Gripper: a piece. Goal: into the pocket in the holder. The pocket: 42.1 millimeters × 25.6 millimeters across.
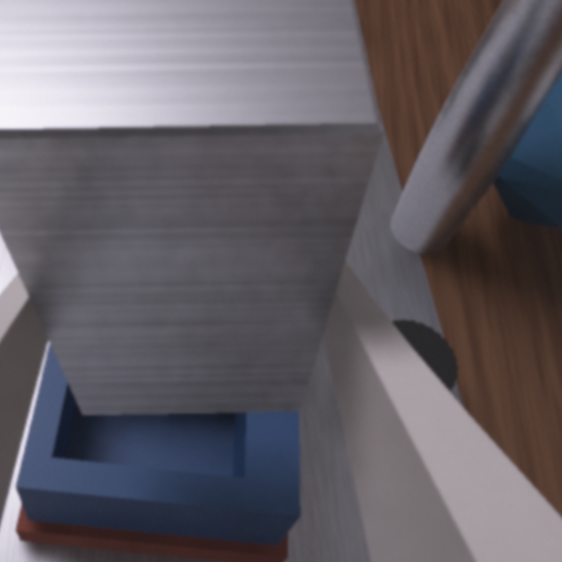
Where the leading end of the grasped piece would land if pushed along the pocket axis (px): (177, 434)
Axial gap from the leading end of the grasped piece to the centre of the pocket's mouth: 38 mm
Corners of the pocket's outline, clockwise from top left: (73, 351), (248, 370), (244, 477), (51, 457)
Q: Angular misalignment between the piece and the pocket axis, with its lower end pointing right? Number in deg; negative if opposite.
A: 6
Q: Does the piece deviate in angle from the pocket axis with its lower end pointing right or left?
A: Right
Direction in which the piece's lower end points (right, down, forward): [0.00, 0.57, 0.82]
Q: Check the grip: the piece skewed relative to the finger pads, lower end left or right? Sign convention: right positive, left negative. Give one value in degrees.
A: 0
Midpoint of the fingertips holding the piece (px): (187, 248)
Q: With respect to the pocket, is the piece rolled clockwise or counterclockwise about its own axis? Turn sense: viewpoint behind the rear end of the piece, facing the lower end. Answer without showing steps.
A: Counterclockwise
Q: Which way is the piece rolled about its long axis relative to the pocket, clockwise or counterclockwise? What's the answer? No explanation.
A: Counterclockwise
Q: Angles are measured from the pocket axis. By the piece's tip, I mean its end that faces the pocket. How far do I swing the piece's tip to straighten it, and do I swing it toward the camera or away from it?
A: 3°, toward the camera
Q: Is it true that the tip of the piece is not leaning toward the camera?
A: Yes
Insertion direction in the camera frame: [-0.11, 0.61, 0.79]
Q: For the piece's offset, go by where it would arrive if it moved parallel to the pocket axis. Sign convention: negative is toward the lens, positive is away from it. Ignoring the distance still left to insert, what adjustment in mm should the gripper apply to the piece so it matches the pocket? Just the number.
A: 4
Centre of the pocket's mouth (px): (155, 411)
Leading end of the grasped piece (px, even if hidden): (191, 358)
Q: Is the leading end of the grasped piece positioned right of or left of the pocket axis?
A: Right
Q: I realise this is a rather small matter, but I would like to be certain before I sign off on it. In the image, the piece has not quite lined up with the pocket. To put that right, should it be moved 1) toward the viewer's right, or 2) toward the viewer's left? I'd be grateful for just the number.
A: 2
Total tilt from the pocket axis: 7°
